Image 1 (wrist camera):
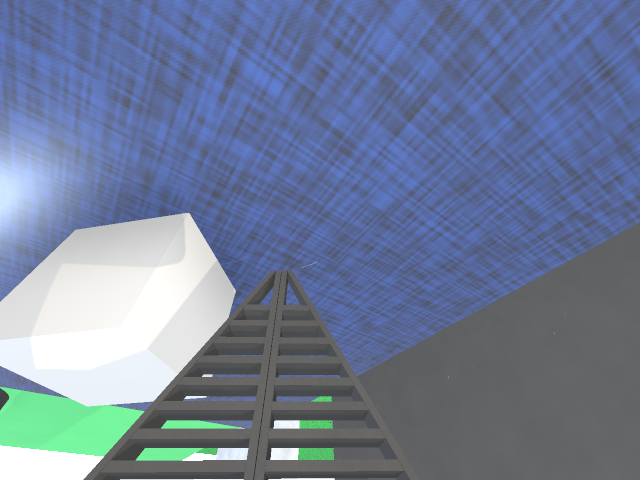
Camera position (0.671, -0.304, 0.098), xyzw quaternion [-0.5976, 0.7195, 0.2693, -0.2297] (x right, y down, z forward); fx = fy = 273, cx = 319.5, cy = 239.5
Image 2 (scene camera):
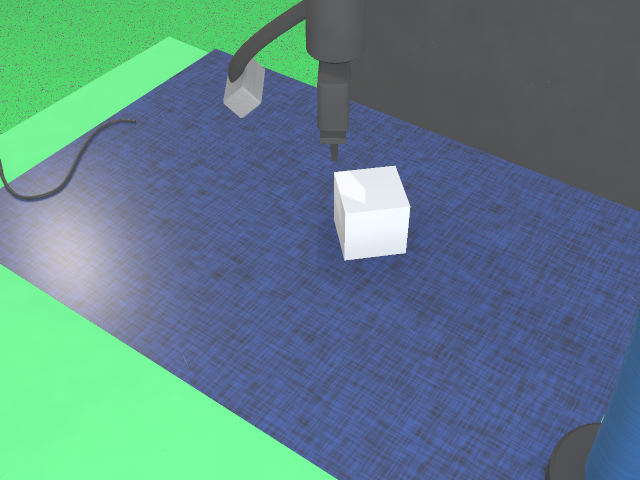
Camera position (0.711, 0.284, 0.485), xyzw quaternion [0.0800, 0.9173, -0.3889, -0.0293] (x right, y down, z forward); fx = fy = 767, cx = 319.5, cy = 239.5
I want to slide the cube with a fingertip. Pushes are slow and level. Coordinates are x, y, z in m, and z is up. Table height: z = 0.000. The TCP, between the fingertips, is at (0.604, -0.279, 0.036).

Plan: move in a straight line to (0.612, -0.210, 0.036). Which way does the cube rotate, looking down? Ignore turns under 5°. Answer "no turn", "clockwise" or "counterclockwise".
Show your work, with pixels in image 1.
The push goes from (282, 276) to (84, 286).
In image 1, it goes mostly left.
The center of mass is at (137, 309). Projected to the push's height, it's at (127, 327).
The push's line passes above the center of mass.
Pushing left, above the center of mass, turns it counterclockwise.
Answer: counterclockwise

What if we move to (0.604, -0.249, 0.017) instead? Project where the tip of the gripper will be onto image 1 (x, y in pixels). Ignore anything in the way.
(212, 250)
